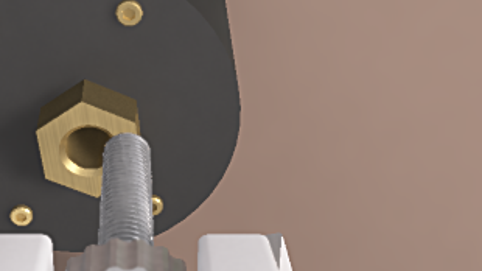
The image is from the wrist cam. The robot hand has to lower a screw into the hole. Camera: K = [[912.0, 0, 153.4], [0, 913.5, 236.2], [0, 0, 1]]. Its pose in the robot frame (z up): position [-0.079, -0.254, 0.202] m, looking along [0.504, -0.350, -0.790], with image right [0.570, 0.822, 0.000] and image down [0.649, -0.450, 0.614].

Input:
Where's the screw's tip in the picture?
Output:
[126, 152]

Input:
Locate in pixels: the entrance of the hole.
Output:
[89, 151]

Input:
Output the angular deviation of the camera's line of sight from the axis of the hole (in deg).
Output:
33 degrees

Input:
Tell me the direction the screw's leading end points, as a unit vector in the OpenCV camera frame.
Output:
[-0.02, -0.56, 0.83]

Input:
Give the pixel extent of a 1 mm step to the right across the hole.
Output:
5.3

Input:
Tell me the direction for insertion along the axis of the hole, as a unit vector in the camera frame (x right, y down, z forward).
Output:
[0.00, -0.61, 0.79]

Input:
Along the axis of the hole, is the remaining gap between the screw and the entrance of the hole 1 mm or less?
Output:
No

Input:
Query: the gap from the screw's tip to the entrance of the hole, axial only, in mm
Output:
17 mm

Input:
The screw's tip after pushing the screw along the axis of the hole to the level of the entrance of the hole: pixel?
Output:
[128, 102]

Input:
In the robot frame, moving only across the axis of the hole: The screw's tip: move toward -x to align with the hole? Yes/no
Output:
No

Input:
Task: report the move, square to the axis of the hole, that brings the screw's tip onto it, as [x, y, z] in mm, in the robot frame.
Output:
[4.2, -12.2, 0.0]

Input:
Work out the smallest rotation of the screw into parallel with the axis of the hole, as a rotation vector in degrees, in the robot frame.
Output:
[3, 2, 0]

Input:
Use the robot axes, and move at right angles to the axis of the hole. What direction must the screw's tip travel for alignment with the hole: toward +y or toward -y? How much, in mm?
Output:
-y, 12 mm

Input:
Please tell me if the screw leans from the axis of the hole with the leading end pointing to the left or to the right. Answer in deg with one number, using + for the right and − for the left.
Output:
-1

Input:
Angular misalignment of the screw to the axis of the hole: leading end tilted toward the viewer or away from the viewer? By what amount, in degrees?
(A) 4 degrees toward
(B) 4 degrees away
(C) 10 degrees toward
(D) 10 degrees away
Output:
B

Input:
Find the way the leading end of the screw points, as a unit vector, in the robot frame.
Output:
[0.04, -0.05, -1.00]

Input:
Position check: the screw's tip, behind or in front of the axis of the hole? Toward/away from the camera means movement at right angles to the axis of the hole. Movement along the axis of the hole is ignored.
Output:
In front

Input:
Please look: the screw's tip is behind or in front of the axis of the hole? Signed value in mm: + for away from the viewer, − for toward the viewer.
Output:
-11
